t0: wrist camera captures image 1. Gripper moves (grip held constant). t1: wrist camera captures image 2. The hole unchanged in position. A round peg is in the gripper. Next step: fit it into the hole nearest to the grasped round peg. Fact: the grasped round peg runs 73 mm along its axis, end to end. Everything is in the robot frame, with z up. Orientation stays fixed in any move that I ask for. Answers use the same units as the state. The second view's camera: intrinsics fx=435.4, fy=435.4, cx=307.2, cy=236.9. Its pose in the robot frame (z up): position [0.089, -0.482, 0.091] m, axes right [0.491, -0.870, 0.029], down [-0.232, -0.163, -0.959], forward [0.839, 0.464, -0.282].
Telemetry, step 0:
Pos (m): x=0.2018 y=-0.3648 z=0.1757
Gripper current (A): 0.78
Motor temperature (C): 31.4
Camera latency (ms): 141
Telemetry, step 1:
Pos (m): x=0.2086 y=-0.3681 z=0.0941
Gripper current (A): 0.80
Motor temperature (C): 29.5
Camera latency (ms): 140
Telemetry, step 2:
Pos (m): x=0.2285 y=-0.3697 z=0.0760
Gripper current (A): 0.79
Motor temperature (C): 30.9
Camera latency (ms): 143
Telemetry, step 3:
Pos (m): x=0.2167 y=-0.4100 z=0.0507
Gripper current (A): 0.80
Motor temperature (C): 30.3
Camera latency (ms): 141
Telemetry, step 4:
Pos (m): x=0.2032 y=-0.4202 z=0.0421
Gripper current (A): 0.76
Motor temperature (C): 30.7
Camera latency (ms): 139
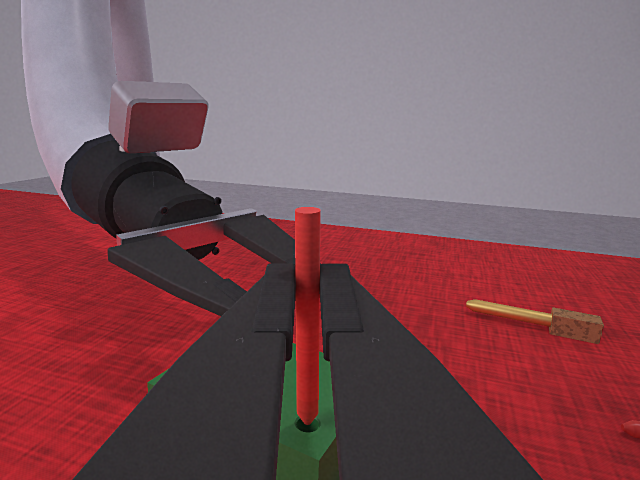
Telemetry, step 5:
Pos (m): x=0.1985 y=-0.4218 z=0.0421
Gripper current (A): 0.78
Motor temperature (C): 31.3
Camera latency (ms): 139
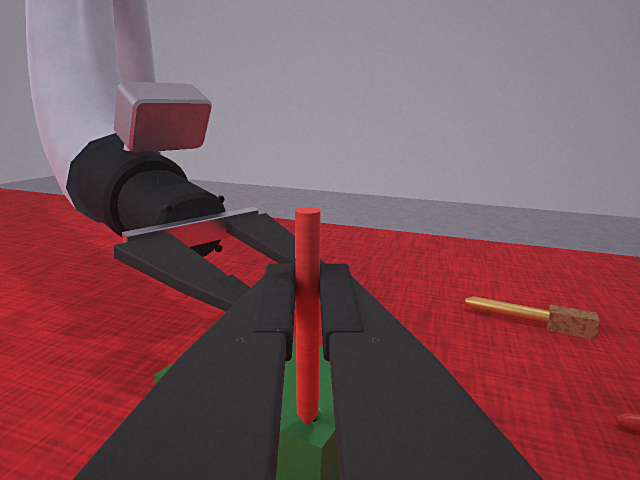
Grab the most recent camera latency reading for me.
139 ms

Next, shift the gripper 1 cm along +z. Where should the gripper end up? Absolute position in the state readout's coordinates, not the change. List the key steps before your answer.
Now at x=0.1985 y=-0.4218 z=0.0421
Move by x=0.0000 y=0.0000 z=0.0100
x: 0.1985 + 0.0000 = 0.1985
y: -0.4218 + 0.0000 = -0.4218
z: 0.0421 + 0.0100 = 0.0521
Final answer: x=0.1985 y=-0.4218 z=0.0521
